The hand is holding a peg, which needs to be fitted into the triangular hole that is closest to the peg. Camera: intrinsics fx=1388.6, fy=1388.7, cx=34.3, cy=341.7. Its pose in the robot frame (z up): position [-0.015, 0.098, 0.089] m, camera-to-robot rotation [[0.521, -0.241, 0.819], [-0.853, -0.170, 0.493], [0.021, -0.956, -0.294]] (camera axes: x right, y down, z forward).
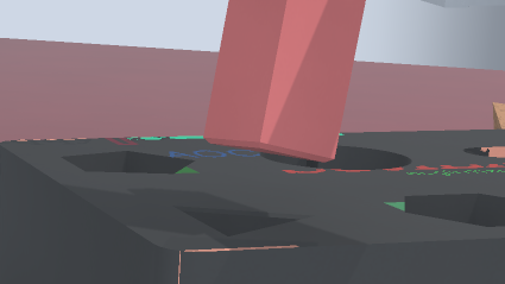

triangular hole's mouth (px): (238, 218)
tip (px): (264, 151)
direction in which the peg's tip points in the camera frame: [-0.17, 0.98, 0.13]
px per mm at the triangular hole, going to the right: 5.6
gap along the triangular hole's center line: 13 mm
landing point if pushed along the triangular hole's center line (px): (259, 222)
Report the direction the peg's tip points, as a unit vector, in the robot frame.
[-0.22, 0.04, -0.97]
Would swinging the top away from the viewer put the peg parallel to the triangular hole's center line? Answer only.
no
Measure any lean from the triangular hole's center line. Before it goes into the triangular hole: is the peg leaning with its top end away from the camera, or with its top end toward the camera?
away
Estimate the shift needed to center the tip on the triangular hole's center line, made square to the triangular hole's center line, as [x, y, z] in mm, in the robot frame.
[0.9, 4.5, 0.0]
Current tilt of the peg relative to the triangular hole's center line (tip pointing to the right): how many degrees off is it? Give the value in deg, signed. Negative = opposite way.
-7.0
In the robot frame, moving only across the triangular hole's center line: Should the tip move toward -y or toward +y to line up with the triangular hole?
+y
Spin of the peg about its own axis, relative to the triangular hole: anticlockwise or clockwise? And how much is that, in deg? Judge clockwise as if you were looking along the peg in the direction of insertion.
0.0°
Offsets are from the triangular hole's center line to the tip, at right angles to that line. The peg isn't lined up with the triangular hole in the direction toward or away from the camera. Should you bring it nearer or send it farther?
Farther
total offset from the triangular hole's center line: 5 mm
